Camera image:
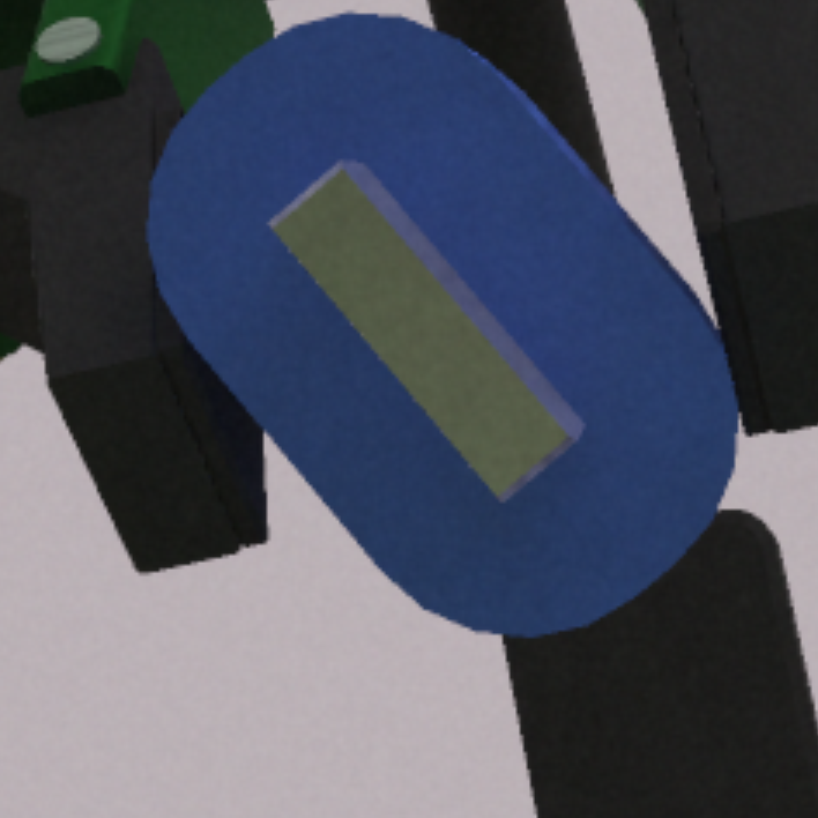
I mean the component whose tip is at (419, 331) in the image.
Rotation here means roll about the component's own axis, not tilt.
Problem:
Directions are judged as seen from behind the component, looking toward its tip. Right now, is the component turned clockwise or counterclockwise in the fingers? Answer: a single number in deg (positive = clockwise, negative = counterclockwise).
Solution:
27
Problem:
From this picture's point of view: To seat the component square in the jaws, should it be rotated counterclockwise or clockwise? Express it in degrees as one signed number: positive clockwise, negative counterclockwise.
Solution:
27
